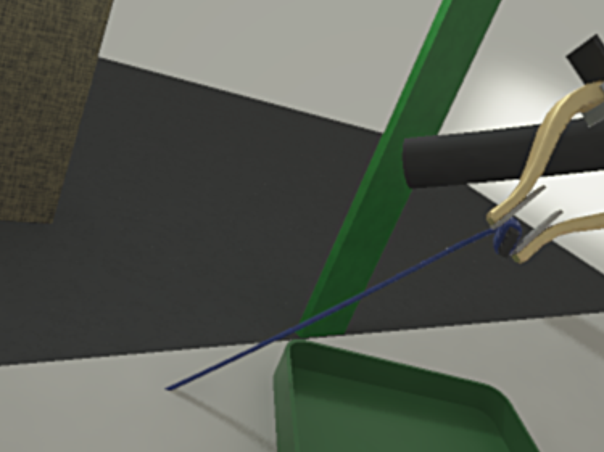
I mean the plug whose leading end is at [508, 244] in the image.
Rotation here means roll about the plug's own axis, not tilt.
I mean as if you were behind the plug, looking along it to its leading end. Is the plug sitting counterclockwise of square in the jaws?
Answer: No
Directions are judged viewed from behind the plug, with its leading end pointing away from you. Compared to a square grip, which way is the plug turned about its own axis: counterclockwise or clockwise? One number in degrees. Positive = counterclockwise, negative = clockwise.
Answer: -30
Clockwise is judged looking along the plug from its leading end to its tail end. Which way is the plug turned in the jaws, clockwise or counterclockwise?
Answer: Counterclockwise
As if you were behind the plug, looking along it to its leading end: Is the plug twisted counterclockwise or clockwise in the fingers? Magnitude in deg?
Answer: 30 deg clockwise
